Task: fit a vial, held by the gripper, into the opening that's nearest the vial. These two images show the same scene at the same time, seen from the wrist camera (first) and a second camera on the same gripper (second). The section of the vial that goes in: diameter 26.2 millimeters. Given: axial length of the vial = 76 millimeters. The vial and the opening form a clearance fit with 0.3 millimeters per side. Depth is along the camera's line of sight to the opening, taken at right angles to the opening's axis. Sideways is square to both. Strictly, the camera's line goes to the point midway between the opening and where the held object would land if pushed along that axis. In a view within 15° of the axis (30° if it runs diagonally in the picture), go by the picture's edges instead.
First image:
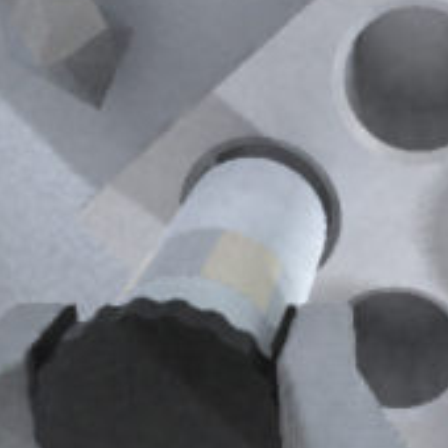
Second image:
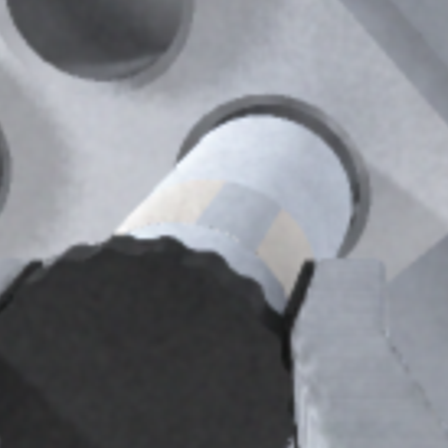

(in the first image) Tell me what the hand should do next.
It's lined up and straight, so push it straight in.
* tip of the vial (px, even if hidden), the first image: (257, 223)
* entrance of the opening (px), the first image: (260, 214)
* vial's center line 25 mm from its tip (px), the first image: (232, 275)
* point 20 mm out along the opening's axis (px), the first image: (242, 253)
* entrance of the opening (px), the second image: (272, 191)
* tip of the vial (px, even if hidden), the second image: (267, 198)
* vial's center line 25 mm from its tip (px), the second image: (235, 248)
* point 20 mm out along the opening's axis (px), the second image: (247, 229)
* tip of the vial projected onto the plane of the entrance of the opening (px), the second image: (271, 190)
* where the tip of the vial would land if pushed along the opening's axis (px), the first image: (260, 215)
